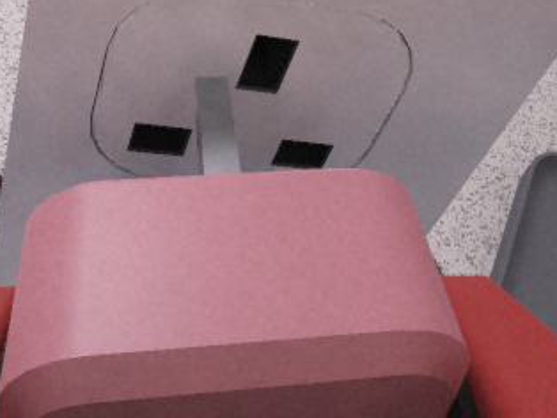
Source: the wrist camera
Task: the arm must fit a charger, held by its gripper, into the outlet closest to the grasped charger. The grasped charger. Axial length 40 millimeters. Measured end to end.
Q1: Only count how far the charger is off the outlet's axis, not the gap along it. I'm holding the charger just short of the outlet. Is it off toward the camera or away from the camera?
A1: It's off away from the camera.
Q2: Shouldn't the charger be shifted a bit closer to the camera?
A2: Yes
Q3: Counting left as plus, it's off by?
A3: 6.3 mm
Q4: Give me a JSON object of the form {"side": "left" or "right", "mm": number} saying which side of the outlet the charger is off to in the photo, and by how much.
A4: {"side": "left", "mm": 6.3}
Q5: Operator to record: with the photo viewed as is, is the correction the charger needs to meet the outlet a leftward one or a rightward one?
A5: Rightward
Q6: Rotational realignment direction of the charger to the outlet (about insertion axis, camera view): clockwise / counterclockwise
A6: clockwise
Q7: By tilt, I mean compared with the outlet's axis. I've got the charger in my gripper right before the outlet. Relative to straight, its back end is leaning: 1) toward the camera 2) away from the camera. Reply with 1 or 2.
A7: 1
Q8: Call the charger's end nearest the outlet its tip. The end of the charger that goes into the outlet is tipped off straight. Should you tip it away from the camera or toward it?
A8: toward
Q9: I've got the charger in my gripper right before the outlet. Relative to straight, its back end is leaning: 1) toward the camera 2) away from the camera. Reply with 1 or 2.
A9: 1
